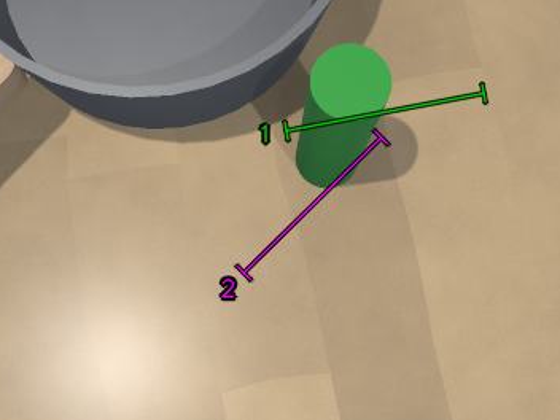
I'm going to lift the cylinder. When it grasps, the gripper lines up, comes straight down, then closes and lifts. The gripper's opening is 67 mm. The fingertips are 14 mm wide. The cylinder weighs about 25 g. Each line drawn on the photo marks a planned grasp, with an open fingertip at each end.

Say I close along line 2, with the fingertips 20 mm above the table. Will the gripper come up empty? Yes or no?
Yes
